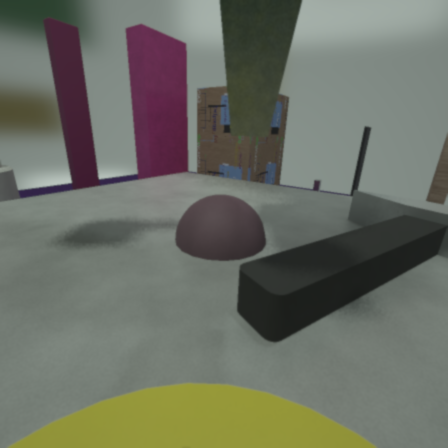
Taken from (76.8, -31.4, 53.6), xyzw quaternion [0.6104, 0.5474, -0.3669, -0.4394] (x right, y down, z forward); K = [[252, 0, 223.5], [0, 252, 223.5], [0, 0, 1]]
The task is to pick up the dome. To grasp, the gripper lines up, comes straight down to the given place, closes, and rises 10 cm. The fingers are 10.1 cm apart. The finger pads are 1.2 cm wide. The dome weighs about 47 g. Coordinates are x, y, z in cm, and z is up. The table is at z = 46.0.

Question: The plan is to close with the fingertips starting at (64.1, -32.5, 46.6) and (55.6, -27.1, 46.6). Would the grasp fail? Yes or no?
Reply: No
